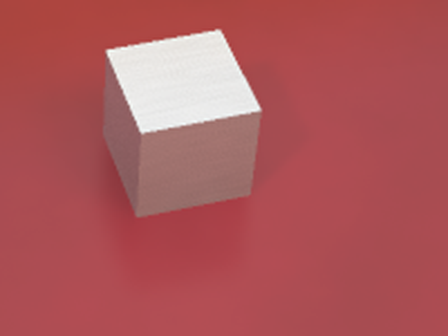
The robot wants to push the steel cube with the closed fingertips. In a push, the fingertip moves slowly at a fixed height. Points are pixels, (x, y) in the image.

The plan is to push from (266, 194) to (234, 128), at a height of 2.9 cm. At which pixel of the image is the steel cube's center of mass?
(178, 123)

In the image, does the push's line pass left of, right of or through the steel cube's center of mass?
Right of it

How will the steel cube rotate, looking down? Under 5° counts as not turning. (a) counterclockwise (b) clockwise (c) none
a
